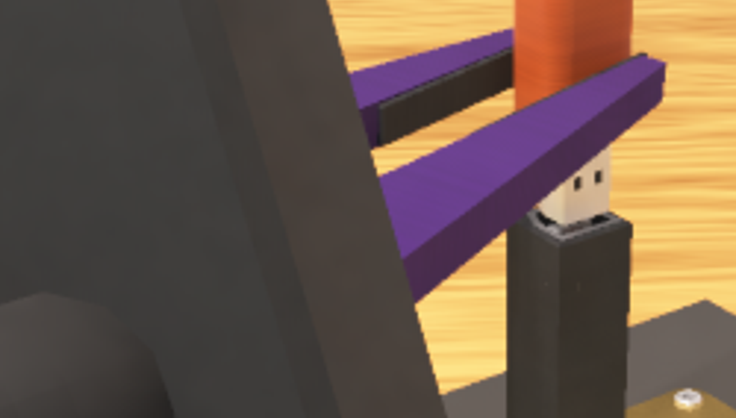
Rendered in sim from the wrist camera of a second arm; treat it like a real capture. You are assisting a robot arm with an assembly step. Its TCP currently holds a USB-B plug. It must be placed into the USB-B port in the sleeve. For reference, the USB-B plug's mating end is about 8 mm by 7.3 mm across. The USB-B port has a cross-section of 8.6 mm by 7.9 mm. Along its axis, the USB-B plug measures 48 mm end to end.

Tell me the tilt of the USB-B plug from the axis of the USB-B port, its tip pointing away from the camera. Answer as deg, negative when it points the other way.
0

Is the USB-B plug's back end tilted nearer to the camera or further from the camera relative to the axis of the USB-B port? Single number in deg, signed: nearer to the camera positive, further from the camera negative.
0

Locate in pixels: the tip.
(570, 210)

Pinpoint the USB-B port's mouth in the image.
(569, 218)

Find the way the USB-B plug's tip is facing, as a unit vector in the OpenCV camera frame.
[-0.01, 0.79, 0.61]

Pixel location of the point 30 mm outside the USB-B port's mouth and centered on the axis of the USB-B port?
(573, 0)

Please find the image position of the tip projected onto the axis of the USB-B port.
(569, 211)

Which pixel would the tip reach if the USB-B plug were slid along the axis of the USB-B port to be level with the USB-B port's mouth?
(570, 217)

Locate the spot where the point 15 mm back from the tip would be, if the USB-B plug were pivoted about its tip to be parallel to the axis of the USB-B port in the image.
(572, 105)
